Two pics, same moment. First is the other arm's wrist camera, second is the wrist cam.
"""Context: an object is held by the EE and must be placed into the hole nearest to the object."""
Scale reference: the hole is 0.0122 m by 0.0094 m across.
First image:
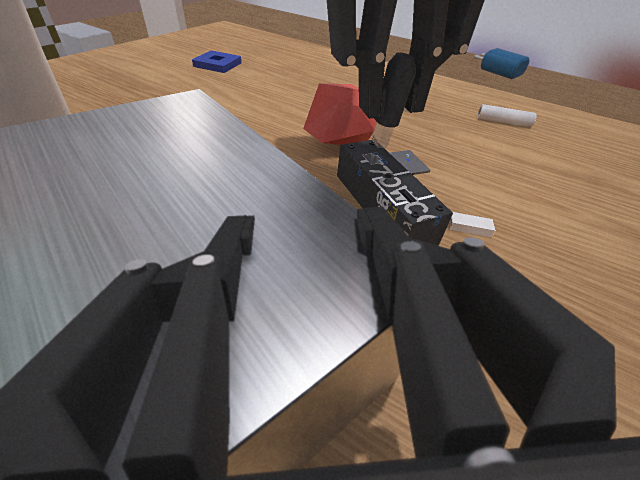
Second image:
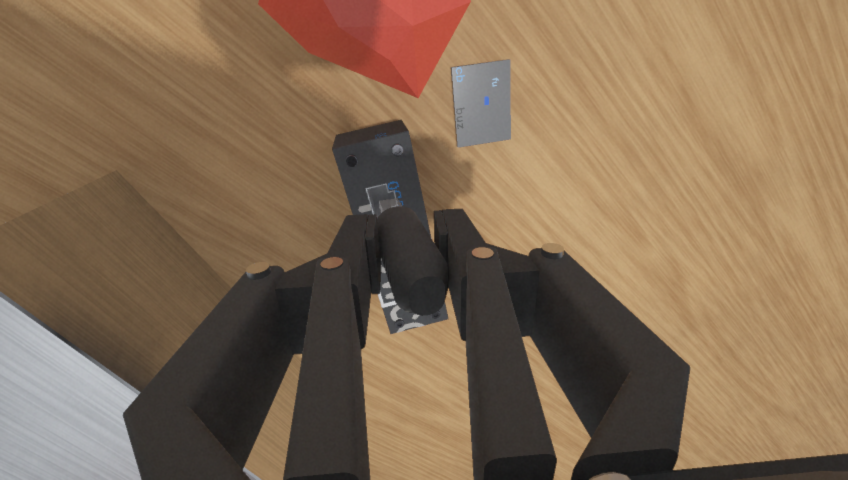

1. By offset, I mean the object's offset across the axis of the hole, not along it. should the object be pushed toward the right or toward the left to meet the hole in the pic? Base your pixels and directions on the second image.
toward the left

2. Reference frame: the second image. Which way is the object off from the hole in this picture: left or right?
right

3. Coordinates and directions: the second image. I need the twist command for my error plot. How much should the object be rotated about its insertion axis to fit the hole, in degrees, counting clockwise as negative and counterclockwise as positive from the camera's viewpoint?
9°

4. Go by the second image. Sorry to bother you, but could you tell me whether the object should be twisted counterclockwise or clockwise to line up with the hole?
Counterclockwise

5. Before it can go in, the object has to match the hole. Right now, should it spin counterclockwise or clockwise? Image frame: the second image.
counterclockwise

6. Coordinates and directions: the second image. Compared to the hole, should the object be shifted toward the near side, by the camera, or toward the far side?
Toward the near side, 1.0 mm.

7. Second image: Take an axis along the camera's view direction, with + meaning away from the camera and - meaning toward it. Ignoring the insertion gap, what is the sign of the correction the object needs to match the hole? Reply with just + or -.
-

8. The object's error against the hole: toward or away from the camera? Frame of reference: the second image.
Away

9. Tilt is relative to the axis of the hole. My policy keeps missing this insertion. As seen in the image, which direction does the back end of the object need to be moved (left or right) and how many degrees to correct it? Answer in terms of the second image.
Left, 6 degrees

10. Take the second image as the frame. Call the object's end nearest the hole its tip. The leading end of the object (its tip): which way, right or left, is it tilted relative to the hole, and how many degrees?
Left, 6°
